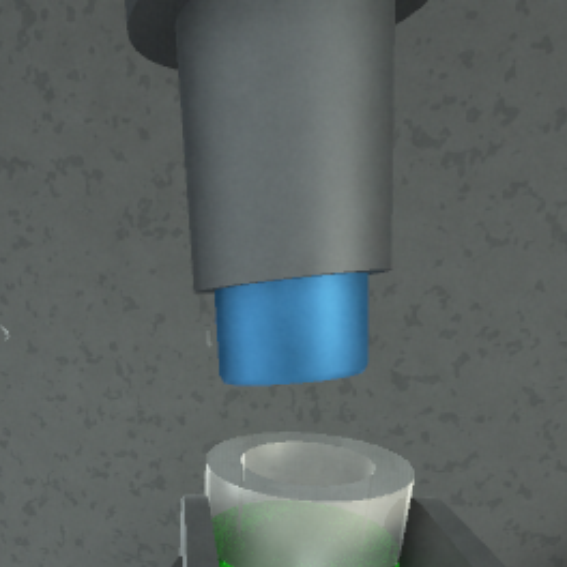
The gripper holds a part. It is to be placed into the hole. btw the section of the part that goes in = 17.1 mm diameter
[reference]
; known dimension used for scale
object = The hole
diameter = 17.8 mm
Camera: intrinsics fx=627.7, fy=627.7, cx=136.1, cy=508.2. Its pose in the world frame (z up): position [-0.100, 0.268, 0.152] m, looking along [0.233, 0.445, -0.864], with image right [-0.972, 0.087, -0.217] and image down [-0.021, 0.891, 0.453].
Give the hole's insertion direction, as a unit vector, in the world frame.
[0.06, 1.00, 0.06]
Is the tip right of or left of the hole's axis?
Left
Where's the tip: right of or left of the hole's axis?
Left
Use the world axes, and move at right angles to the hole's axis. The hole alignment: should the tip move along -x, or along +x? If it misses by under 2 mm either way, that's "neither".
-x
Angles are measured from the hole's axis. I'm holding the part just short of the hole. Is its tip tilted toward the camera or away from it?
Toward the camera.
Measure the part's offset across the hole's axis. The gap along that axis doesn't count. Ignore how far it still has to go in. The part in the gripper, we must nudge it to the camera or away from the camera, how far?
Away from the camera, 7.6 mm.
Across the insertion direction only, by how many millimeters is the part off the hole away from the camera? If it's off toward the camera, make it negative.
-7.6 mm
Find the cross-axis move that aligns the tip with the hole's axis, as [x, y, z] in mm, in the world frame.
[-3.1, 0.6, -7.4]
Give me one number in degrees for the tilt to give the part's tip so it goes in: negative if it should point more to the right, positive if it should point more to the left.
+7°
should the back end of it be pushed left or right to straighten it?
right
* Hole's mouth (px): [306, 461]
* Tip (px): [291, 376]
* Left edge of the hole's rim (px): [241, 457]
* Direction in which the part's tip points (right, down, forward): [0.10, 0.95, 0.28]
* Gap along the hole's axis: 13.3 mm
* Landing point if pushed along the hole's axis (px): [282, 479]
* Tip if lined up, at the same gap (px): [316, 364]
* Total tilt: 9°
